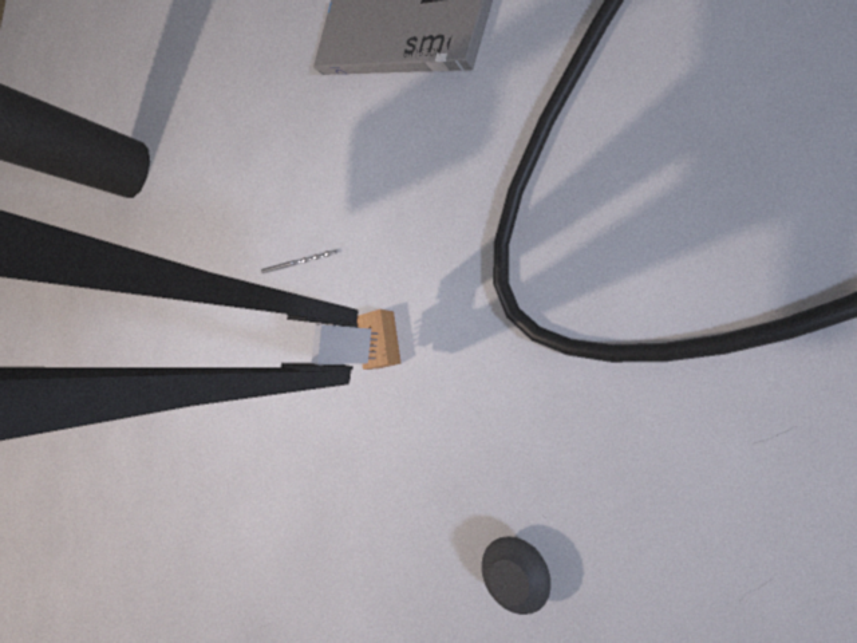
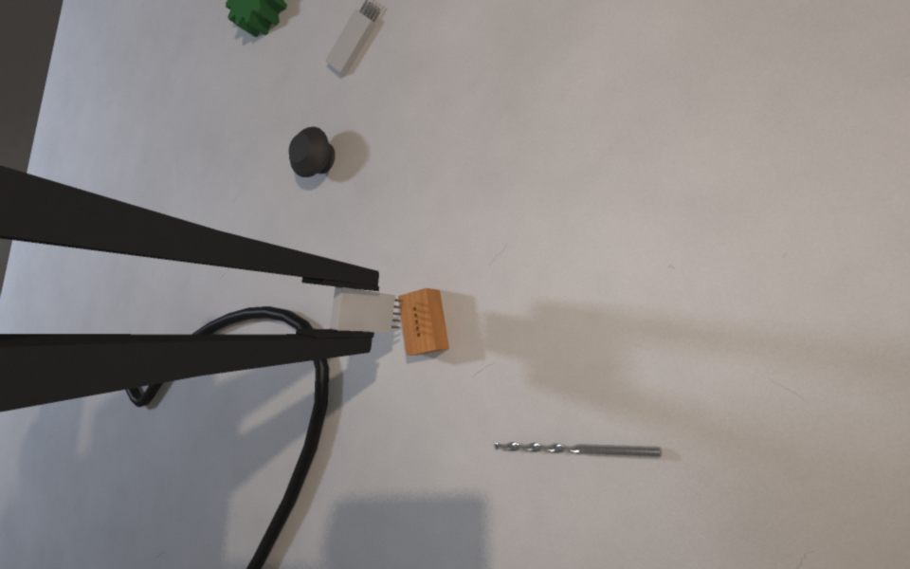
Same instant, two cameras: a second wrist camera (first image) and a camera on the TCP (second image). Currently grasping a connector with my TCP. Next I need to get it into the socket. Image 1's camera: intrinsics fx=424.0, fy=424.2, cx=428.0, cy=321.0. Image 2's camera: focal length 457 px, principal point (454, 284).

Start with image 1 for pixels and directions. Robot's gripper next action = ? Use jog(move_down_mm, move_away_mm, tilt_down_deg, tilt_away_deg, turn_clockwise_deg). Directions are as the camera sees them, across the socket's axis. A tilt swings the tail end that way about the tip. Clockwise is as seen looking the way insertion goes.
jog(-2.6, 5.4, -1, 1, -18)
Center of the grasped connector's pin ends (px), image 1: (376, 345)
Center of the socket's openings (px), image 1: (371, 339)
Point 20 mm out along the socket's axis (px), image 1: (339, 336)
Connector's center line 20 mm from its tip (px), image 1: (343, 345)
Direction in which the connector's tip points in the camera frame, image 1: [0.50, 0.07, 0.86]
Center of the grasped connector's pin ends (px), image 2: (400, 314)
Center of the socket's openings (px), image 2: (416, 322)
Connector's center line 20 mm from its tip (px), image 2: (365, 310)
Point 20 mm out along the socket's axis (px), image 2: (383, 320)
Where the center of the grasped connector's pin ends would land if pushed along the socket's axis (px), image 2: (405, 314)
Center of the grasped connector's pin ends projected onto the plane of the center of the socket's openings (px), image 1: (381, 346)
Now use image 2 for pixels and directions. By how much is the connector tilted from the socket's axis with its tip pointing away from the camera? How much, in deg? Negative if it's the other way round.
-1
